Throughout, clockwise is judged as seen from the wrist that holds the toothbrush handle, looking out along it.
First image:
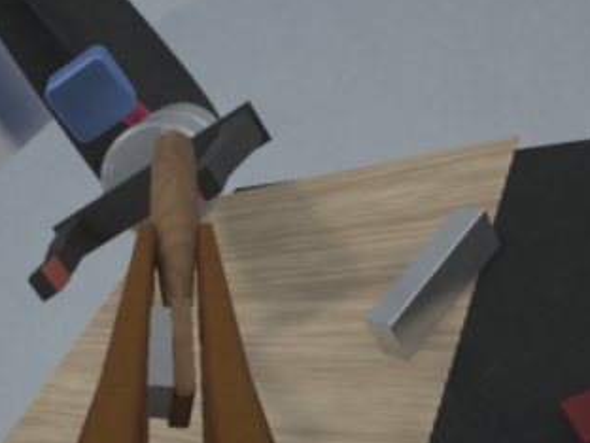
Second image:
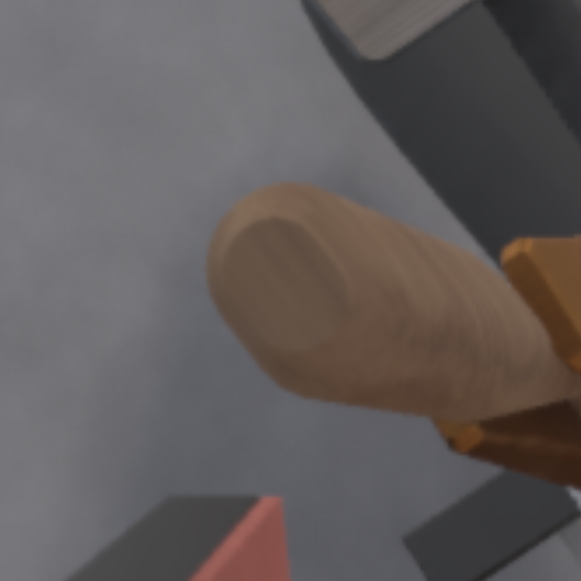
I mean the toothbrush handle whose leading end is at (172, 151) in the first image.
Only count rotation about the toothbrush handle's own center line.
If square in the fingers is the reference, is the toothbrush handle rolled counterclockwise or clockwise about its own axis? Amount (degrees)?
Clockwise, 6 deg
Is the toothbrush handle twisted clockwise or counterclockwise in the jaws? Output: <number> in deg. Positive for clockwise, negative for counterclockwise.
6
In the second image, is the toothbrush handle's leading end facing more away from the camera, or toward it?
Toward
